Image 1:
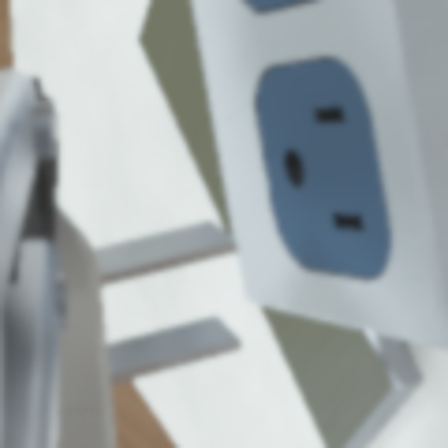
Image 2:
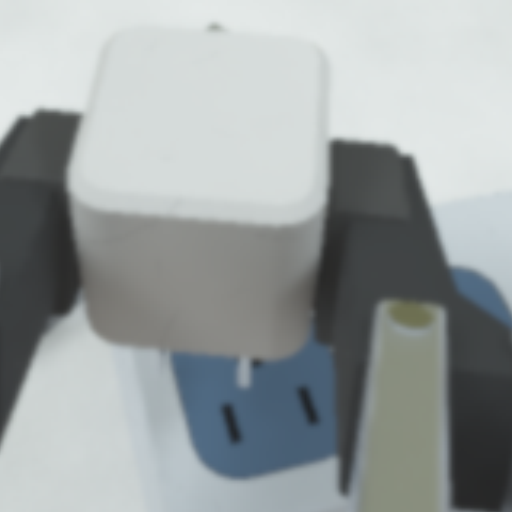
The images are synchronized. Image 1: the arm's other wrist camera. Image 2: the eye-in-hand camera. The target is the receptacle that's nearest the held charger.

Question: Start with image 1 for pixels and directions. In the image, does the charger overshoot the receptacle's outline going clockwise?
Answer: Yes.

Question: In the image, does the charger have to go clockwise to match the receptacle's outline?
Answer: No.

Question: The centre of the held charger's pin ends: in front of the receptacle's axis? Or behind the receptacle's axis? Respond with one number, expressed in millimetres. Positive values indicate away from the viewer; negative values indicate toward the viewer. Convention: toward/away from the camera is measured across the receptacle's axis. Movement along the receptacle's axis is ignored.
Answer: 3

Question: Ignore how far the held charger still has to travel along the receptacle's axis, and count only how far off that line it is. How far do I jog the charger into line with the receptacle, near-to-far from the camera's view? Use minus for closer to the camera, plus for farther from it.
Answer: -3 mm

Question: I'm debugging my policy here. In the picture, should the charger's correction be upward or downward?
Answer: Upward

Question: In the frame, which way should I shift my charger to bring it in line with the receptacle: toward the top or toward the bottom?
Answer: top

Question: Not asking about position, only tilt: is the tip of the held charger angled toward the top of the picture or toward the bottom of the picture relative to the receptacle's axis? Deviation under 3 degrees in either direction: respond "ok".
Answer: ok
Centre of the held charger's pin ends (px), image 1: (209, 265)
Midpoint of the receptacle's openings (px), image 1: (317, 168)
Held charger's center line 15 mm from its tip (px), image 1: (93, 295)
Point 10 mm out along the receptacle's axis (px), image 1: (242, 183)
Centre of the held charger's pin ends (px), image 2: (206, 334)
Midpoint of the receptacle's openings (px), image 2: (260, 385)
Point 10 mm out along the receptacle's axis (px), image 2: (265, 352)
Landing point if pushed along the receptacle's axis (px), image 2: (203, 385)
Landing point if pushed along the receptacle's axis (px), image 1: (321, 240)

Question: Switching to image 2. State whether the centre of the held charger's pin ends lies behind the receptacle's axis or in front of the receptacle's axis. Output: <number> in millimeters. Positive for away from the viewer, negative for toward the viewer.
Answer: -1
